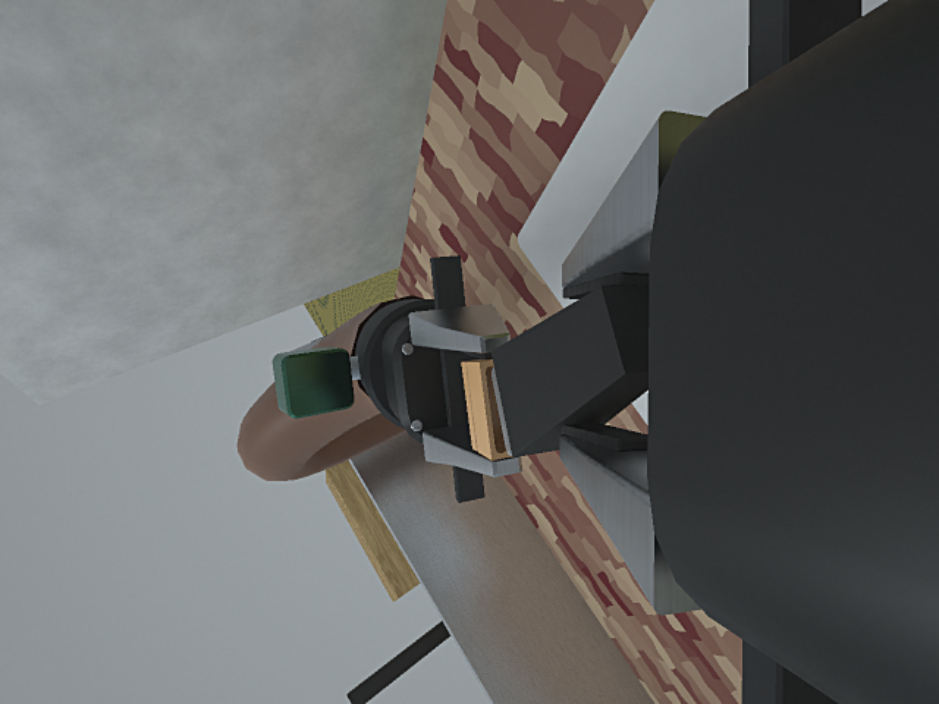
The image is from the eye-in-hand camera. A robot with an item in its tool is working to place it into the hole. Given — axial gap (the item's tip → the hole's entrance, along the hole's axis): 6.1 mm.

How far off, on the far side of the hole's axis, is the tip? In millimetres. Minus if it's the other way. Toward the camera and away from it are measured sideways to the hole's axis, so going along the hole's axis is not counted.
0

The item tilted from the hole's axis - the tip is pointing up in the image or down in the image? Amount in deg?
Down, 17°

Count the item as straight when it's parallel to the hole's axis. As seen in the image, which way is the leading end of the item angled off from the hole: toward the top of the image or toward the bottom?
bottom

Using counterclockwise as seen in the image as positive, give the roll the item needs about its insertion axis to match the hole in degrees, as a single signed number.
2

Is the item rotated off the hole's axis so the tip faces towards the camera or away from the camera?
Away
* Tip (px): (518, 409)
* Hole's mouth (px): (511, 407)
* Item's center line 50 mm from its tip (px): (591, 359)
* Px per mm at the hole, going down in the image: 3.2
